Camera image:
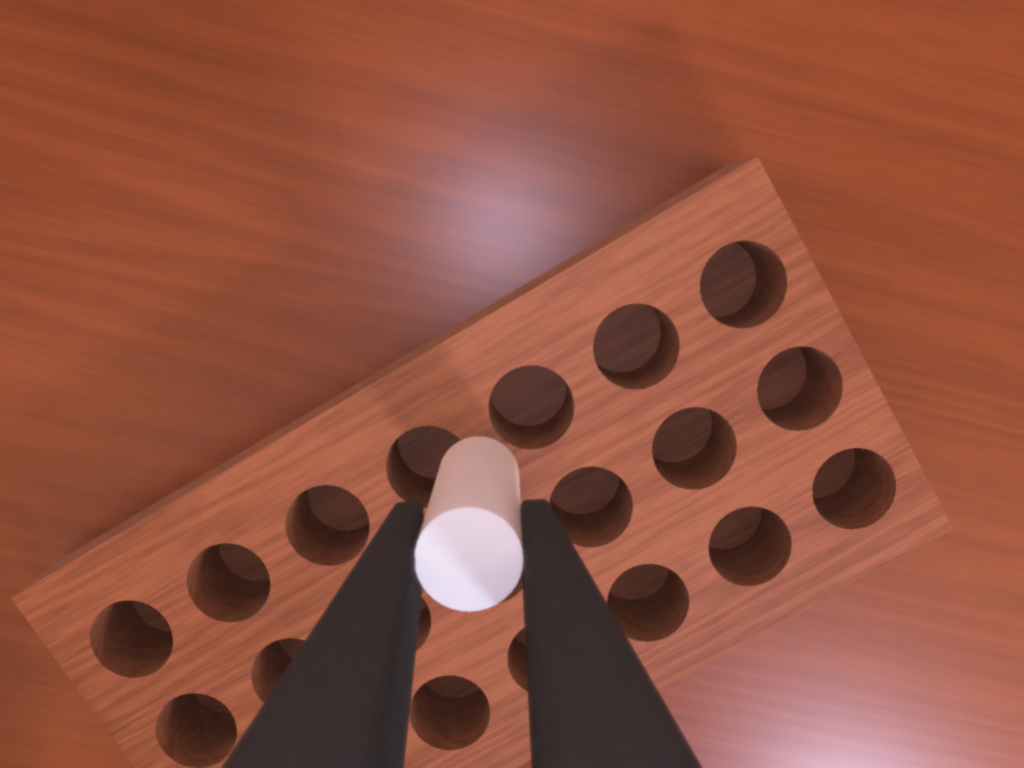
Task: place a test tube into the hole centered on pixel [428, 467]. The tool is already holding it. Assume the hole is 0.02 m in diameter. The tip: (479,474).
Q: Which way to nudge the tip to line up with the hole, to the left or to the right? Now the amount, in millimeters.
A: Left, 12 mm
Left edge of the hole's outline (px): (386,459)
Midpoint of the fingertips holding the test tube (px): (472,528)
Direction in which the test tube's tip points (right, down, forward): [0.00, -0.16, 0.99]
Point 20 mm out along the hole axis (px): (421,491)
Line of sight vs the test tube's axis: 14.8°
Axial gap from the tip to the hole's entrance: 2 mm
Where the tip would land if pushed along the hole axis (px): (479,472)
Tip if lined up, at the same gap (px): (427,469)
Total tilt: 0.8°
